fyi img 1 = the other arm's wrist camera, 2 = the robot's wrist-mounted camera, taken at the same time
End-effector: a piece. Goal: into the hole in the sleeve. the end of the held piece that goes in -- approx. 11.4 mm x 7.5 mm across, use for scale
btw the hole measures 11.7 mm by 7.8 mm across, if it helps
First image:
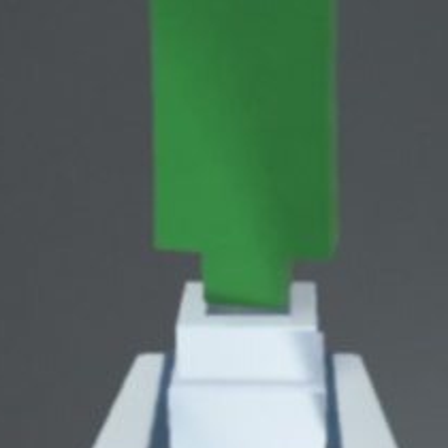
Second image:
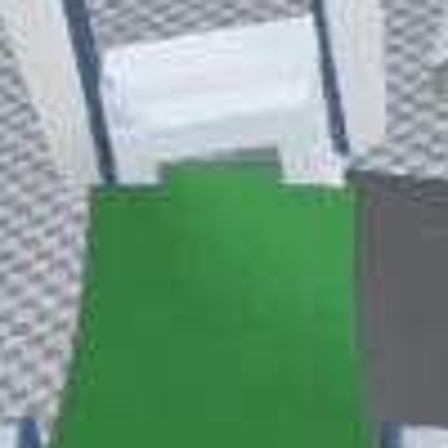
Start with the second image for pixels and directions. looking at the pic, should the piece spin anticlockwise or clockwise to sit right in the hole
anticlockwise

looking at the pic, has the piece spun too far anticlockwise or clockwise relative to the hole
clockwise

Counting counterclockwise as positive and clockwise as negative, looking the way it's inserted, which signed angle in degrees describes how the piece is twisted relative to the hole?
-10.2°
